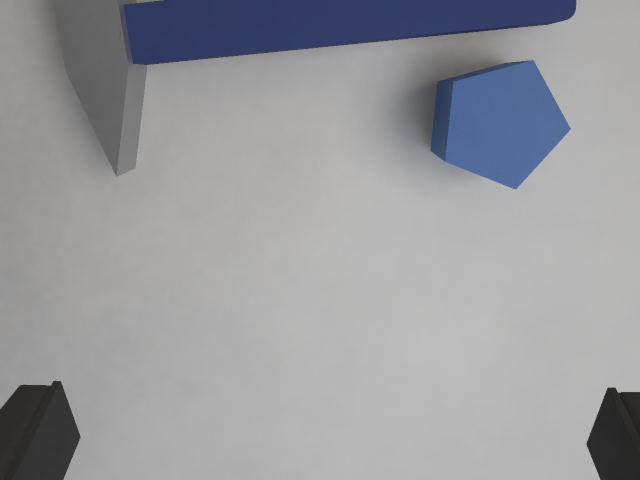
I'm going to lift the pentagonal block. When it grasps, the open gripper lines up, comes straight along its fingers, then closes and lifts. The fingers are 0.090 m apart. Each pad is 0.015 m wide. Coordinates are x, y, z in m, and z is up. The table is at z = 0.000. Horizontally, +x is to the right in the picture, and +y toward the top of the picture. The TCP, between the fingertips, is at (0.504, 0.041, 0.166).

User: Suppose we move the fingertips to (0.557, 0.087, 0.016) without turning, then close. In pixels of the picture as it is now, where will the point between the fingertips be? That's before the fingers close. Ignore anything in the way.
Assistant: (471, 103)

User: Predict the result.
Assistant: It's held firmly, and lifts cleanly.
